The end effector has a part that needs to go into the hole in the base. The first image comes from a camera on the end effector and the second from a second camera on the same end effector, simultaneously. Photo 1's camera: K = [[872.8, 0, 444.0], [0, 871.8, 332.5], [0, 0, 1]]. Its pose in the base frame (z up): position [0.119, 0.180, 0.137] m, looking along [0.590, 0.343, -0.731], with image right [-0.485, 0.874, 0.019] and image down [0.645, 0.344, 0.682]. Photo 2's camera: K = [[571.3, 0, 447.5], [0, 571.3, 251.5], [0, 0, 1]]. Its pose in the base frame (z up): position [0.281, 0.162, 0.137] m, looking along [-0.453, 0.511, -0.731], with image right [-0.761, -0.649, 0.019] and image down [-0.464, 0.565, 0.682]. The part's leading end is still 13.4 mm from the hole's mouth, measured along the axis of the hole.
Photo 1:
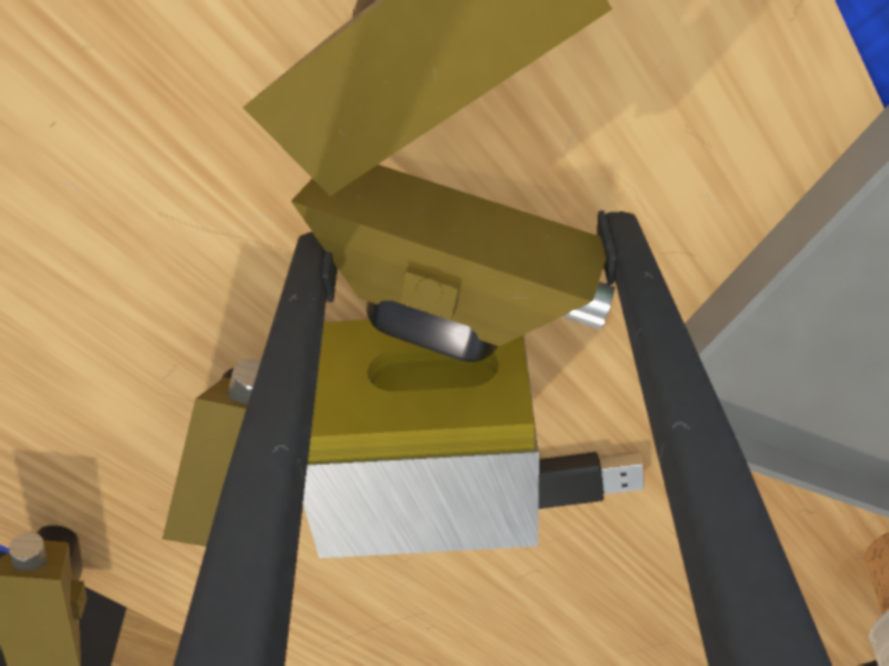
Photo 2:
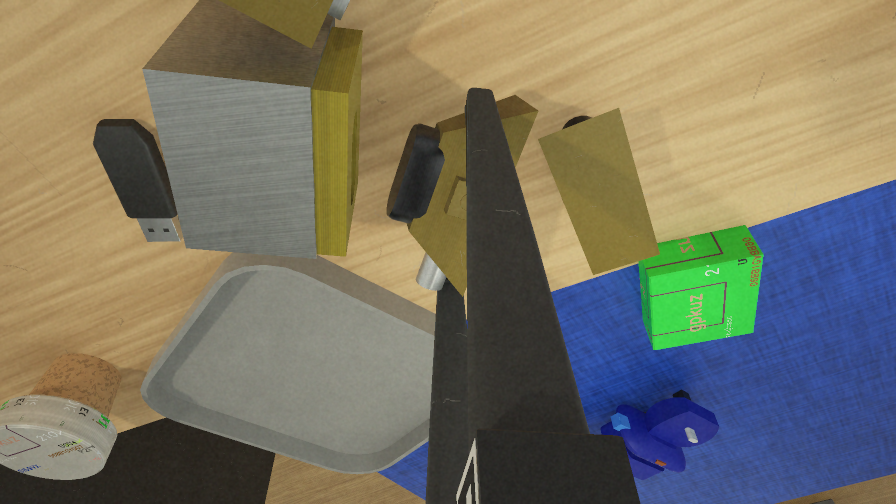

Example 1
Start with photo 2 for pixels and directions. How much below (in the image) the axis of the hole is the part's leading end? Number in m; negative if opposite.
0.002
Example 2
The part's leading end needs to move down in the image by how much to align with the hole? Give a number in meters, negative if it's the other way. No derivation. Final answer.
-0.002
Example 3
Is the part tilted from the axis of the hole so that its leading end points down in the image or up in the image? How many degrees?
10° up
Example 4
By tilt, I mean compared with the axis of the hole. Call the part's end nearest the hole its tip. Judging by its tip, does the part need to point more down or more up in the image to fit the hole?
down
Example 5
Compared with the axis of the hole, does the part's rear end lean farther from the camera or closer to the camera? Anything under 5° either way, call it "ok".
farther
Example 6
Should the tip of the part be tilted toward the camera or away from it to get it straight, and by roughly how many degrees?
Away from the camera, 10°
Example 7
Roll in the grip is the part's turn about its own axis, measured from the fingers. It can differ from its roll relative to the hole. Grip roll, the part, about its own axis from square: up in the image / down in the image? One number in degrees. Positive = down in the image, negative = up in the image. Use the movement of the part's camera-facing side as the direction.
-18
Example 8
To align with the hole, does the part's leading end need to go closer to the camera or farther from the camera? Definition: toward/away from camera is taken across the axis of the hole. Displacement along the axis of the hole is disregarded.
farther
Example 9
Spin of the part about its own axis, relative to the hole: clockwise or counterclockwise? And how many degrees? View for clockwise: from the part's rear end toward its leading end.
19° clockwise
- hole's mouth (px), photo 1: (432, 367)
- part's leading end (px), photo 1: (431, 330)
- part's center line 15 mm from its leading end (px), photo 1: (444, 273)
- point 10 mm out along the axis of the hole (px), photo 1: (429, 334)
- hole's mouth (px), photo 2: (353, 159)
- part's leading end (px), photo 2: (400, 170)
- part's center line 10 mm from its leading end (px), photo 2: (433, 180)
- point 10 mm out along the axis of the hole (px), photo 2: (389, 163)
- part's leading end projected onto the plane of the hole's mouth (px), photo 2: (353, 166)
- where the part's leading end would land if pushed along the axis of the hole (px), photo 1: (435, 374)
